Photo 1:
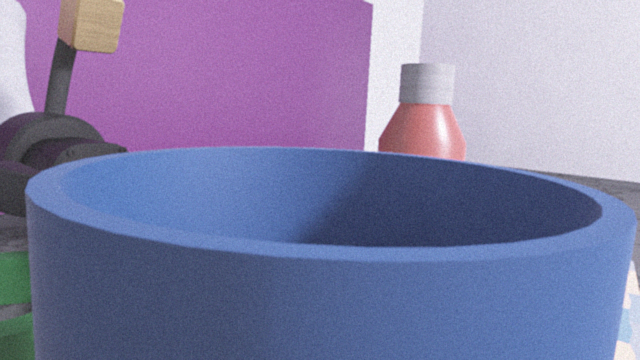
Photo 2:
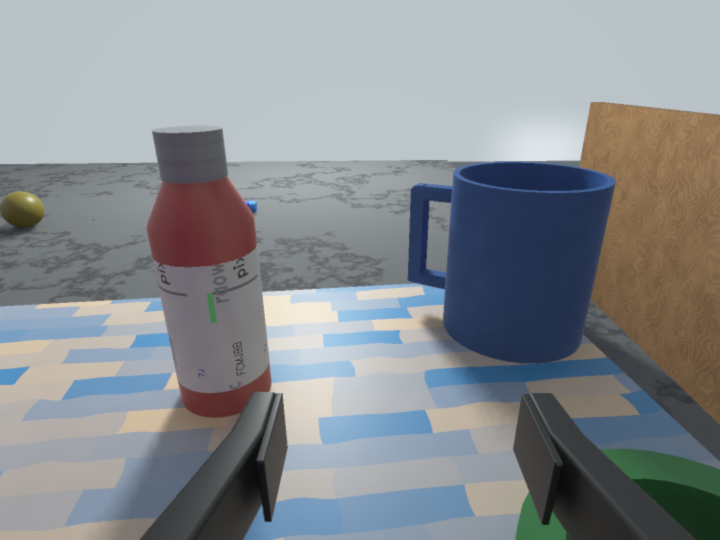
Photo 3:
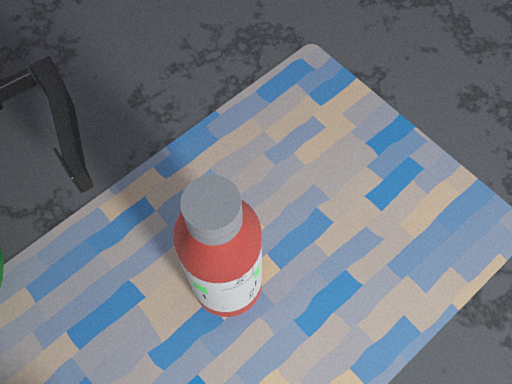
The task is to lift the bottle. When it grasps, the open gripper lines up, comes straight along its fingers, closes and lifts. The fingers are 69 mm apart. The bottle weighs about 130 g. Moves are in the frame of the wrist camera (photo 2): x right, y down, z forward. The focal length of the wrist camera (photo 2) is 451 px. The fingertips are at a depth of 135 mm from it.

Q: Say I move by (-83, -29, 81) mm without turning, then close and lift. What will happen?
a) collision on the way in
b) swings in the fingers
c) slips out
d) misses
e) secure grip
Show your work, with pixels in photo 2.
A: Open fingertips: (140, 303) and (283, 303)
Their height above the table: 53 mm
Way in: clear.
The fingers overlap it by 18 mm from their tips.
Width at the pads: 44 mm
Once gripped, the pads press on it about 15° from head-on.
Weight: about 130 g
Center of mass: (212, 291)
The pads can hold that.
Answer: e
